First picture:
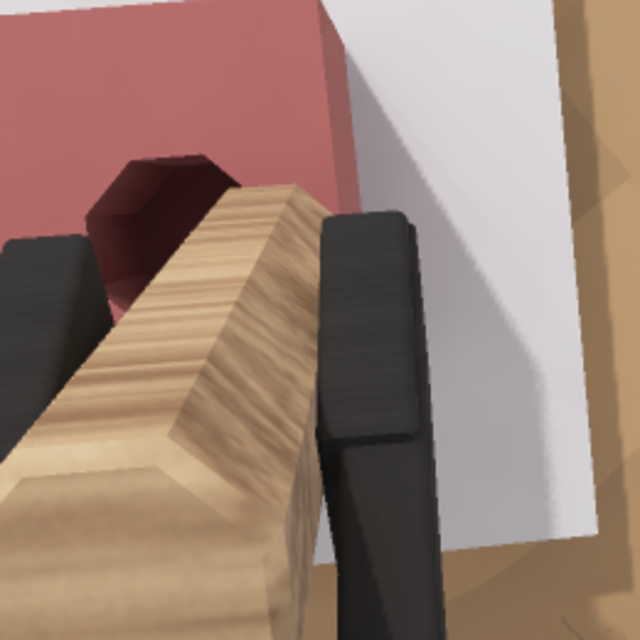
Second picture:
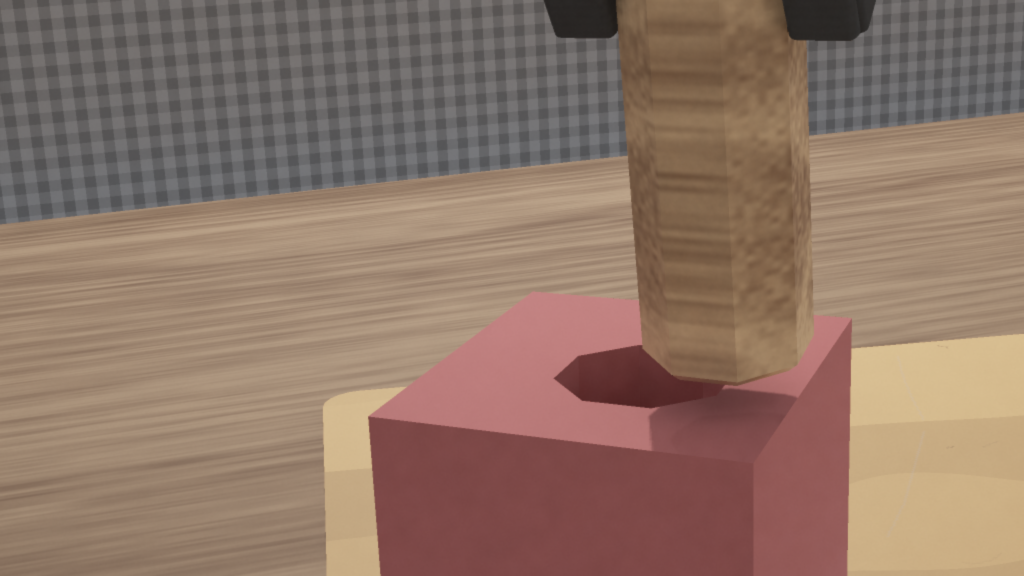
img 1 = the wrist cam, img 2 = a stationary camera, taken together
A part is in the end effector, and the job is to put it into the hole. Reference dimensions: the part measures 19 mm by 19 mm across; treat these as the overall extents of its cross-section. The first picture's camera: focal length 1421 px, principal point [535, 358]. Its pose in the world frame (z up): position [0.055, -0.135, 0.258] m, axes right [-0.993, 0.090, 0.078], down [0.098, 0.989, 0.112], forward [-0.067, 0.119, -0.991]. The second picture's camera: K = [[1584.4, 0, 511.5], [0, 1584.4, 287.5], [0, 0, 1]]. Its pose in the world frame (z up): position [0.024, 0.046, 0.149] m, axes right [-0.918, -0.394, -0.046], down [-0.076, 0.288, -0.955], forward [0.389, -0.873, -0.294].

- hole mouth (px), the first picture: [177, 244]
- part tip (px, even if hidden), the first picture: [272, 263]
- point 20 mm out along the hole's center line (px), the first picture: [145, 250]
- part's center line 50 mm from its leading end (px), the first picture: [221, 375]
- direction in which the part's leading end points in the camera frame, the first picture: [-0.09, -0.26, 0.96]
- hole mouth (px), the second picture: [644, 374]
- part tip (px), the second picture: [728, 350]
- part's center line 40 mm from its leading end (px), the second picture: [711, 28]
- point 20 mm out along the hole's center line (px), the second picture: [641, 221]
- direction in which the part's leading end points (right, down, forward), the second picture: [0.10, 0.90, 0.42]
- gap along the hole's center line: 5.5 mm
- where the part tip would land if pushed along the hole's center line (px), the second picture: [728, 393]
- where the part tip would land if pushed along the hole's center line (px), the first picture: [276, 261]

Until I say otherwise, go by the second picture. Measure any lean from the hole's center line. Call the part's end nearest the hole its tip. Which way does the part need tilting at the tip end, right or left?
Left

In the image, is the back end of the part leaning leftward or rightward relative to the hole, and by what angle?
Leftward, 2.5°

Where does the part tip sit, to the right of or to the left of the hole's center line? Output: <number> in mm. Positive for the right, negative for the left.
10.4

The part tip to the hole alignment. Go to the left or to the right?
left

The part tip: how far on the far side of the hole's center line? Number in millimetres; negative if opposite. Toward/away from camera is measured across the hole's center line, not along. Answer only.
-6.7

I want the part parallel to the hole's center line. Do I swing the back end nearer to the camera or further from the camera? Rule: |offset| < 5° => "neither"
further

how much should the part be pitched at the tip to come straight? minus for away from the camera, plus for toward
+8.1°
